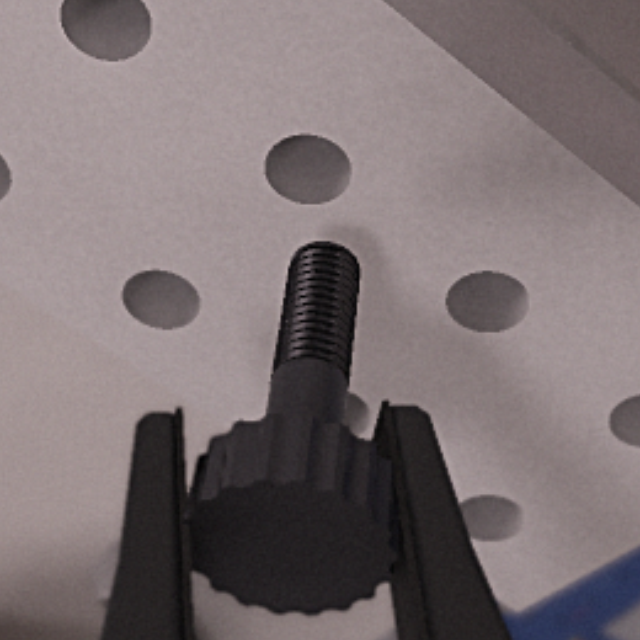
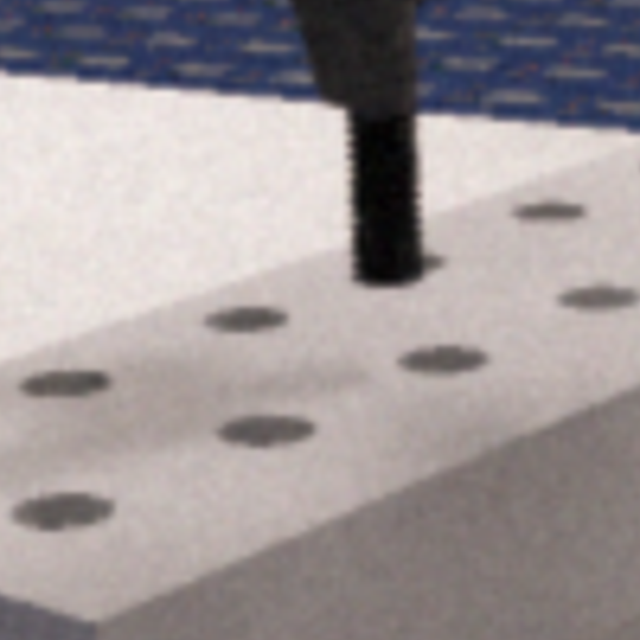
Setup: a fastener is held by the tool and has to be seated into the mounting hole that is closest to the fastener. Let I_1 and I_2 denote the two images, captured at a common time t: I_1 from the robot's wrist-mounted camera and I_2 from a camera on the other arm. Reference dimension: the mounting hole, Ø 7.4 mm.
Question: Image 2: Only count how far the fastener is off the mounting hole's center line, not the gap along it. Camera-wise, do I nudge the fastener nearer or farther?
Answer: farther
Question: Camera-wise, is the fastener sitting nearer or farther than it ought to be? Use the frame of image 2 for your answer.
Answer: nearer
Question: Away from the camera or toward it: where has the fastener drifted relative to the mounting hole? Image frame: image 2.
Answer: Toward it
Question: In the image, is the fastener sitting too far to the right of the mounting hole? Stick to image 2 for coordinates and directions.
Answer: No
